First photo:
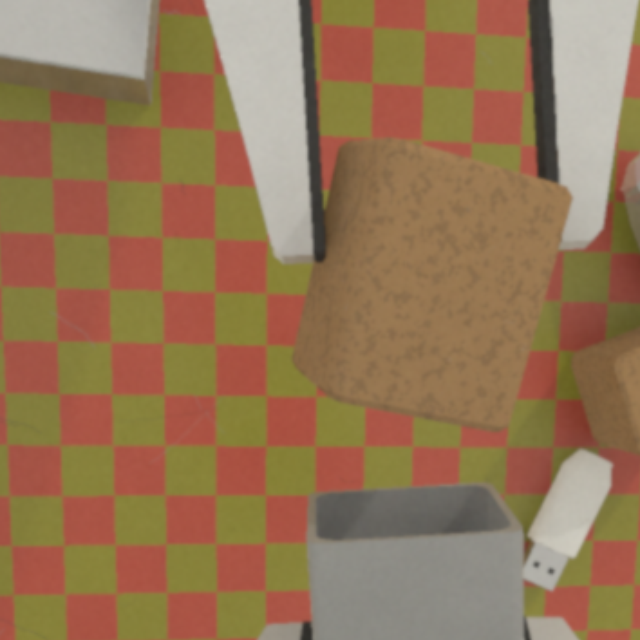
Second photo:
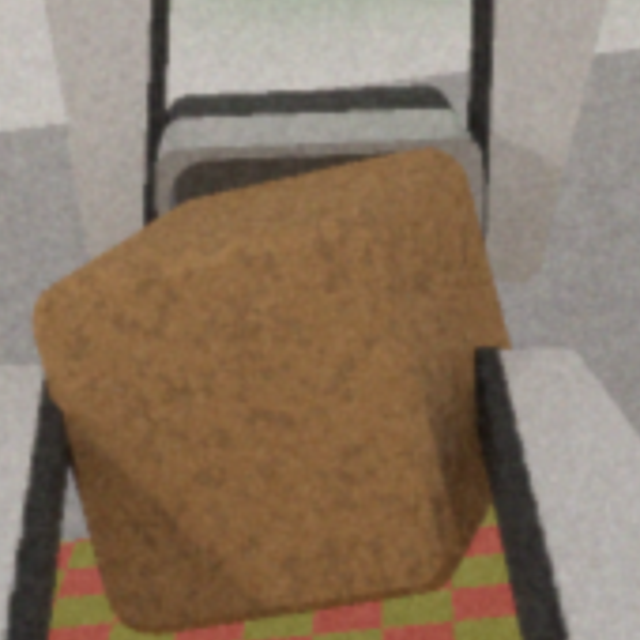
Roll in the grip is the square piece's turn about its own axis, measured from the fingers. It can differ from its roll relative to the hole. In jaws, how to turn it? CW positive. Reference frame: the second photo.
+13°
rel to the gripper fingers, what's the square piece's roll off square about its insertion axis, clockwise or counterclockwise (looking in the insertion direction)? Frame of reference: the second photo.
counterclockwise
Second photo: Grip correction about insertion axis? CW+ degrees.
+13°
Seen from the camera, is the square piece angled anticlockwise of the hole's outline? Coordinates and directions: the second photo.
Yes
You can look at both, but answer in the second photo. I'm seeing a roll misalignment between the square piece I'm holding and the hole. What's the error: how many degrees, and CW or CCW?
13° CCW
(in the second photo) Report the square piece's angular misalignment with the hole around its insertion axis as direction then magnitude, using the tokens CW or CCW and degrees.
CCW 13
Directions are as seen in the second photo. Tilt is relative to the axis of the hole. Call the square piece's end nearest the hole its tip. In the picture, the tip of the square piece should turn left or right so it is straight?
left
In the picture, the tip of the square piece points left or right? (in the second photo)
right
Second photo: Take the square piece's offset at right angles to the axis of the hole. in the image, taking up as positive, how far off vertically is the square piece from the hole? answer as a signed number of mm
+2.6 mm
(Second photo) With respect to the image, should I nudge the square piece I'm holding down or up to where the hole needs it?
down
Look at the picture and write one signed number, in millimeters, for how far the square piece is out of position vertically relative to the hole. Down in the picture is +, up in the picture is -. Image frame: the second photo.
-2.6 mm
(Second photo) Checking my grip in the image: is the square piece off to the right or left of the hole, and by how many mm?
Right, 1.5 mm
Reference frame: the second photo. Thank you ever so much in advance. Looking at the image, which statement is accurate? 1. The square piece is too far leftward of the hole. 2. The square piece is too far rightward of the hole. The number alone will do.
2
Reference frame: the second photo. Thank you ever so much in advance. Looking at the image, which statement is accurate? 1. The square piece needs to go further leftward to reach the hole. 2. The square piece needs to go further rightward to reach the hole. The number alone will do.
1
